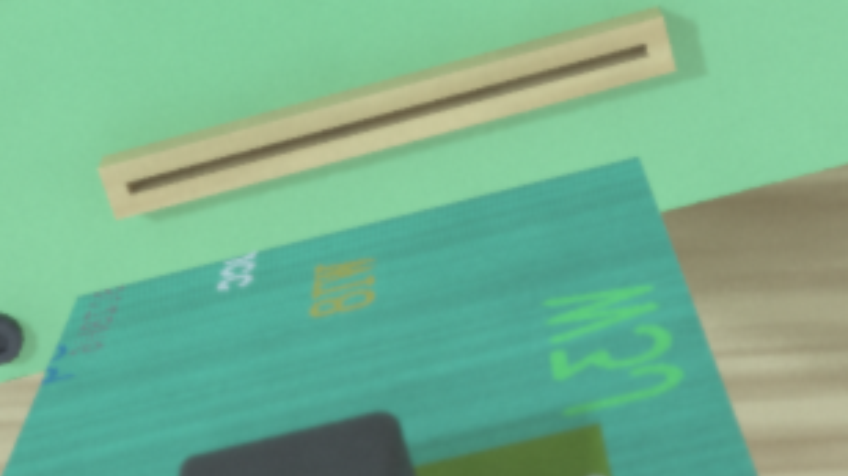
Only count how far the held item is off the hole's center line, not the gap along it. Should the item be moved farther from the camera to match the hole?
No

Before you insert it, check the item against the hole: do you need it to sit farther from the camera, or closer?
Closer

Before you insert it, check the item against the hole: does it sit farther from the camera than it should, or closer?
Farther

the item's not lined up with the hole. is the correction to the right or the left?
to the right

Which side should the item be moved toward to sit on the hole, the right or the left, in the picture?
right

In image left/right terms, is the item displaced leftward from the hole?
Yes

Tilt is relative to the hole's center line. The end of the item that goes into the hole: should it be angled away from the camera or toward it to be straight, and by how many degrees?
Toward the camera, 2°
